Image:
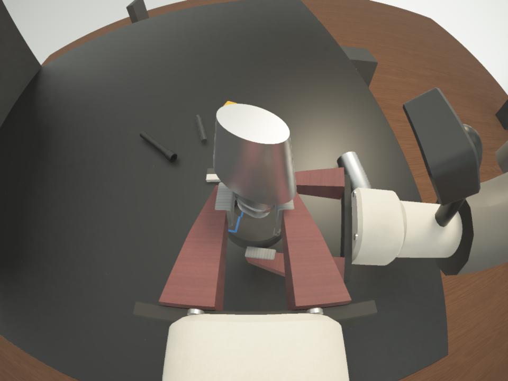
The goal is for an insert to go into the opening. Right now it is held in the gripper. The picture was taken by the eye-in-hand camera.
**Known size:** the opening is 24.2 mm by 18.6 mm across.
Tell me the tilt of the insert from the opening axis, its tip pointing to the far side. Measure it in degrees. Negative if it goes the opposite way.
6
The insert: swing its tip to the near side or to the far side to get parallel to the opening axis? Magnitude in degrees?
6° to the near side
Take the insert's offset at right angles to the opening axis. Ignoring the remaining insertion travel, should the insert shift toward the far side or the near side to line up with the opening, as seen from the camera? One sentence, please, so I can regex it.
It should shift toward the far side.
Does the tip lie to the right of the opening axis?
yes
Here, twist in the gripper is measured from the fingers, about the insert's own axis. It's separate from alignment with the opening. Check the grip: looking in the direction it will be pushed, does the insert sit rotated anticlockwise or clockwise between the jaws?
It sits rotated clockwise between the jaws.
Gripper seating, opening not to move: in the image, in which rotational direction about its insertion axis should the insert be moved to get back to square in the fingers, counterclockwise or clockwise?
Counterclockwise
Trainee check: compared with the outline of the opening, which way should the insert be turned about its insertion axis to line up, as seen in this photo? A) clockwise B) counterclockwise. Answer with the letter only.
B
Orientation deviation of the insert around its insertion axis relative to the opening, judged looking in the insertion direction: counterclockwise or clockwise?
clockwise
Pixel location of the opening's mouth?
(249, 207)
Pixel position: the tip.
(254, 204)
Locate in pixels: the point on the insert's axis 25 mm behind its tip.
(253, 184)
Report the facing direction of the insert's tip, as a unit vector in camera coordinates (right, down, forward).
[0.02, 0.44, 0.90]
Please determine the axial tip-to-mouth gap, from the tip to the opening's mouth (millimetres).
28.6
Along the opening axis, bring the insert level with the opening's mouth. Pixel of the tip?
(254, 223)
